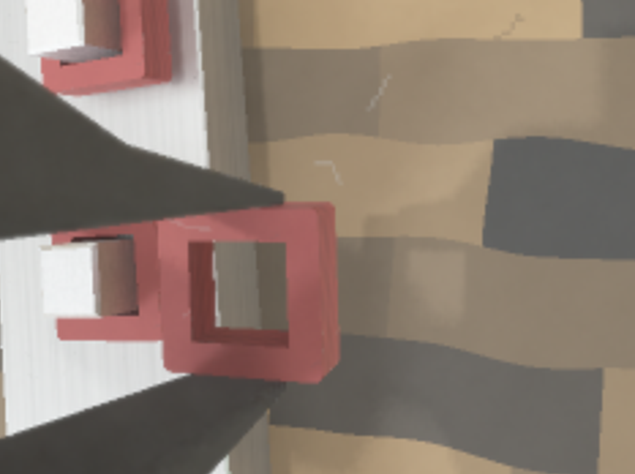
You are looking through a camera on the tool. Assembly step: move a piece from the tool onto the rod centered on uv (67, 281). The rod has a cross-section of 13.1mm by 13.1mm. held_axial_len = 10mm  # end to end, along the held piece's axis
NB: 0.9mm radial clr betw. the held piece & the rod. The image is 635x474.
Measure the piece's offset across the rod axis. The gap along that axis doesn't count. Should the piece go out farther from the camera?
Yes

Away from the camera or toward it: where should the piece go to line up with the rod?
Away from it

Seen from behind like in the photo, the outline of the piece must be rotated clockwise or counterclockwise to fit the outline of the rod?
counterclockwise

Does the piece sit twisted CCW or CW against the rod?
It sits twisted 4.5° CW.

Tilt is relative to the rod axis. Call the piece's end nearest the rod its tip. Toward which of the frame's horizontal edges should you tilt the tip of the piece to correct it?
Toward the bottom edge

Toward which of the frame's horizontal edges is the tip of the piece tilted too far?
Toward the top edge

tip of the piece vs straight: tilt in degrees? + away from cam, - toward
+7.2°
